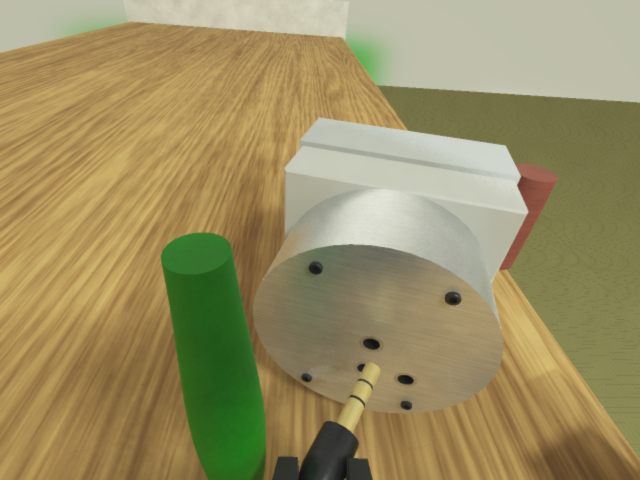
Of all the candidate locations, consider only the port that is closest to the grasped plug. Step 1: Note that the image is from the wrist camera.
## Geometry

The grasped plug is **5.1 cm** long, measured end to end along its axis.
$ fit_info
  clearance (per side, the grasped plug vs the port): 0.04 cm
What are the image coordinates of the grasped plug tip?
[373, 366]

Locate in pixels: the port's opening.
[371, 344]

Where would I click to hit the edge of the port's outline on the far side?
[370, 349]

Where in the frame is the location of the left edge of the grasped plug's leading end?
[368, 364]

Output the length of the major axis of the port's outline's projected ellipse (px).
17

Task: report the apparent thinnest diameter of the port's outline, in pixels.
11

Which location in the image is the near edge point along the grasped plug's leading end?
[374, 363]

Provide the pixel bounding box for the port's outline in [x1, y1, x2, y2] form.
[362, 338, 380, 349]

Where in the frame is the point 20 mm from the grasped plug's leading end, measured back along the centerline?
[352, 409]

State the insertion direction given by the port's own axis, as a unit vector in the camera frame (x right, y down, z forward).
[0.25, -0.58, 0.78]

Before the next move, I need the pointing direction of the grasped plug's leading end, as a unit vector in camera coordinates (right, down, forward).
[0.48, -0.50, 0.72]

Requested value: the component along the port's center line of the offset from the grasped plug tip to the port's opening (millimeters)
10.3

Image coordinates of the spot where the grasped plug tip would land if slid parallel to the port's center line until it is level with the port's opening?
[376, 345]

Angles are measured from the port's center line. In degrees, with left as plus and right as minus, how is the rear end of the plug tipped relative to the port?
+14°

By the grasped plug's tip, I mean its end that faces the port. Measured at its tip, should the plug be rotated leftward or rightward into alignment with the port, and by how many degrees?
Leftward, 14°

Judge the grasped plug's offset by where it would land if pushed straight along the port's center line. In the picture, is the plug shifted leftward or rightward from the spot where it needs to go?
It's shifted rightward.

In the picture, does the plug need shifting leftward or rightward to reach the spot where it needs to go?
It needs shifting leftward.

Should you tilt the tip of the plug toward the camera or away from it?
toward

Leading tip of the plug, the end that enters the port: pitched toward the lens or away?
Away
